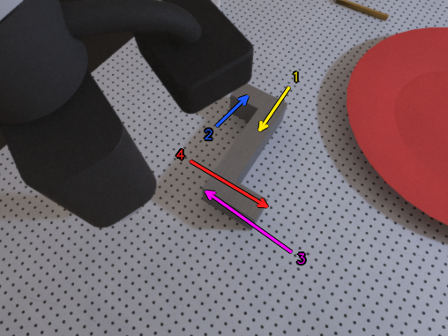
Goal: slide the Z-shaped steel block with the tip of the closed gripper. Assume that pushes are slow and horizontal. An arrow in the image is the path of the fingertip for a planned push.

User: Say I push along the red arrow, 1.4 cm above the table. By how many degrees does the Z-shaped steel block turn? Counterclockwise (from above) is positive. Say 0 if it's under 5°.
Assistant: 41

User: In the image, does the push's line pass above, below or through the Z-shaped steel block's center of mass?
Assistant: Below it

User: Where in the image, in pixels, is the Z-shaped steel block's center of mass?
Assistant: [246, 150]

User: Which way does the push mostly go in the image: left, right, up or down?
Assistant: right

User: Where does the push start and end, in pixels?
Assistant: From [190, 161] to [266, 206]
